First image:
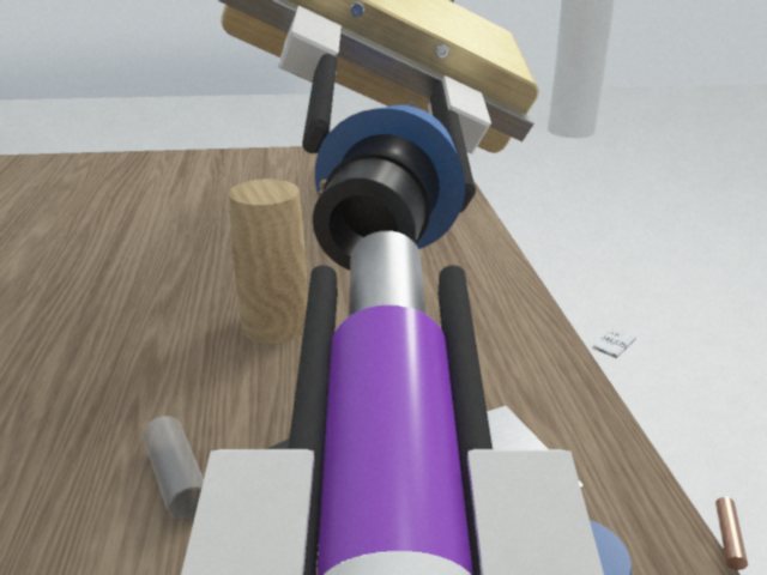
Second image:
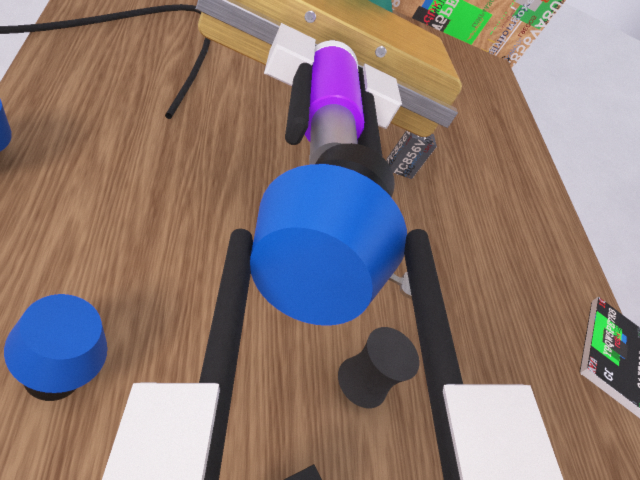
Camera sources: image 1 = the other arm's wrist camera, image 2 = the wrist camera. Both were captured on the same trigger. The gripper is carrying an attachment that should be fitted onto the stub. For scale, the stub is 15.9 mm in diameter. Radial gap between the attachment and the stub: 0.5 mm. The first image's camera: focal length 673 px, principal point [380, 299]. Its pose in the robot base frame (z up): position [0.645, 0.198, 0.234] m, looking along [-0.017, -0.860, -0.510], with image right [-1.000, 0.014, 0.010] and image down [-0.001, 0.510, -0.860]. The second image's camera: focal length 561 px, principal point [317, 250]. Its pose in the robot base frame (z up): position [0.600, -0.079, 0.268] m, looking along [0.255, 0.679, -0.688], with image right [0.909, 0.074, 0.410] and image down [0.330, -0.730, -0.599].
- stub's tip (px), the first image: [385, 260]
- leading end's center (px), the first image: [363, 228]
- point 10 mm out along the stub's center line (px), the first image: [384, 235]
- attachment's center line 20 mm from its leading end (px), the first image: [382, 194]
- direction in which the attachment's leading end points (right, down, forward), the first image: [-0.23, 0.53, -0.82]
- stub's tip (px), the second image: [334, 165]
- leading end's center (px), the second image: [353, 180]
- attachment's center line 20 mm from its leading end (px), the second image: [337, 217]
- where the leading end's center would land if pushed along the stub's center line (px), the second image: [352, 164]
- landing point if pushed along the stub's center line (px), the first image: [362, 251]
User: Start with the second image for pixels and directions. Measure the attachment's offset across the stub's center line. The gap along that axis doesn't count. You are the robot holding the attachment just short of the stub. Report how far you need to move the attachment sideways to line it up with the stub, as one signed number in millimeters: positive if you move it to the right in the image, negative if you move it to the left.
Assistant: -5.7 mm
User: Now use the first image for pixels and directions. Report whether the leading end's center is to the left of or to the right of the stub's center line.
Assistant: left
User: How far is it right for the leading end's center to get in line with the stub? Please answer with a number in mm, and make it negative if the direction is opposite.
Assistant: 5.1
